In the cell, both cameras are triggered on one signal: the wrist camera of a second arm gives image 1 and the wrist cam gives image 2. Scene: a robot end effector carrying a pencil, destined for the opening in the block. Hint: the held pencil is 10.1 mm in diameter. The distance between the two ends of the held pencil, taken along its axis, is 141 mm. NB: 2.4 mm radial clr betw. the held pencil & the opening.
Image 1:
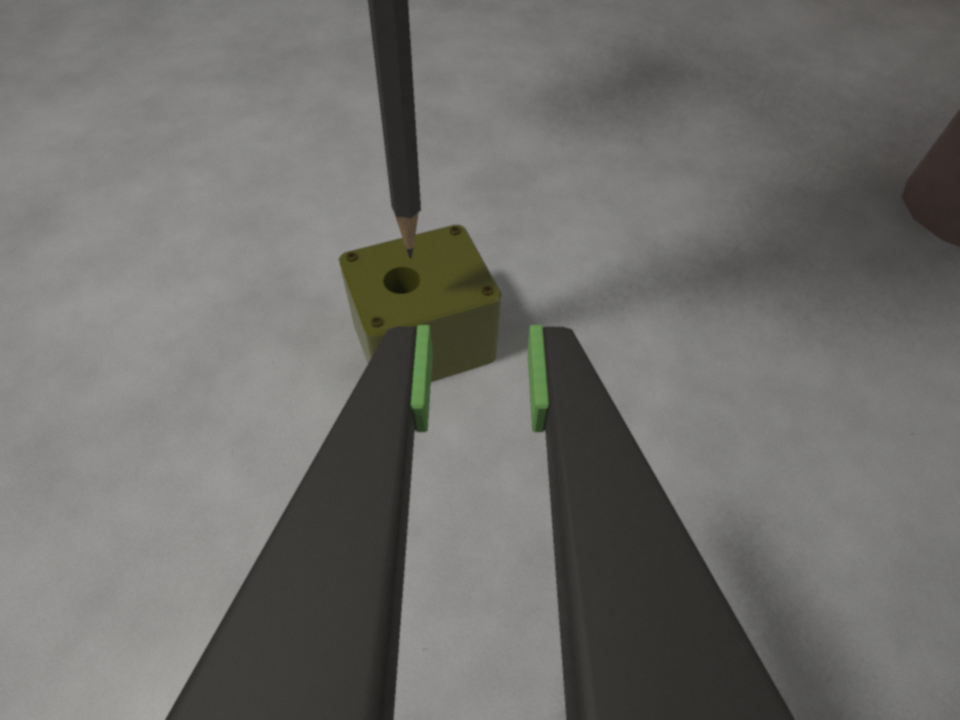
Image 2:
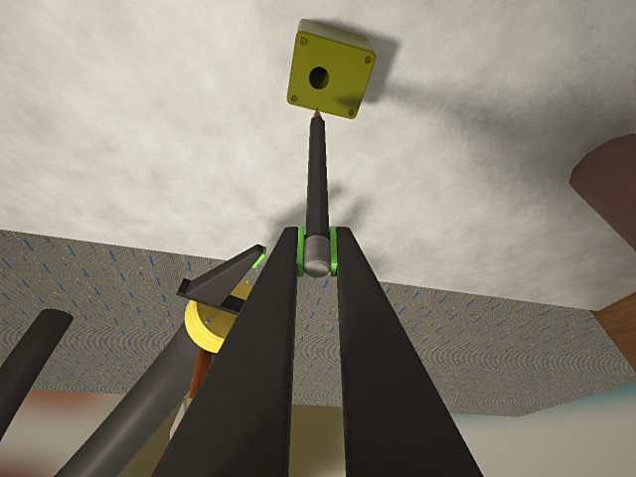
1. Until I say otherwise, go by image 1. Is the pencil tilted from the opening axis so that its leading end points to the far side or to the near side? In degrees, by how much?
0.4° to the far side

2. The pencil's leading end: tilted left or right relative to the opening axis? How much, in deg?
0.2° left

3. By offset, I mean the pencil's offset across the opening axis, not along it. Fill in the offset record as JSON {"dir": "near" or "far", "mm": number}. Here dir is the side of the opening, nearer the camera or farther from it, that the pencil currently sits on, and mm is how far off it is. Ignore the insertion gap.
{"dir": "near", "mm": 11}

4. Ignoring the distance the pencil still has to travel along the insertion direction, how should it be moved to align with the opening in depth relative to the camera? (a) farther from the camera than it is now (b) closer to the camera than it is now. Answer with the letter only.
a

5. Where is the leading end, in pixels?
[410, 257]

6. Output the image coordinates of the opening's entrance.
[401, 280]

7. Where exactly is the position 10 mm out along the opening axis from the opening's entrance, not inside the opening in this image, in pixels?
[399, 262]

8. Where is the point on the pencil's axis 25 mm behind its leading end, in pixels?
[405, 203]

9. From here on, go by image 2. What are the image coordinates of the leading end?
[317, 108]

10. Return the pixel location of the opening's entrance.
[319, 78]

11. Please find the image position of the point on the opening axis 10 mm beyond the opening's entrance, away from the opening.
[319, 83]

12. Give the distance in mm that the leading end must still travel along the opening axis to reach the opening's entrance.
24 mm

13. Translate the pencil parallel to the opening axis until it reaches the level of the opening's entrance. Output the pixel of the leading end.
[317, 96]

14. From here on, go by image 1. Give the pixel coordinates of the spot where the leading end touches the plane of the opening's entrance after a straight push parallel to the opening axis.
[414, 300]
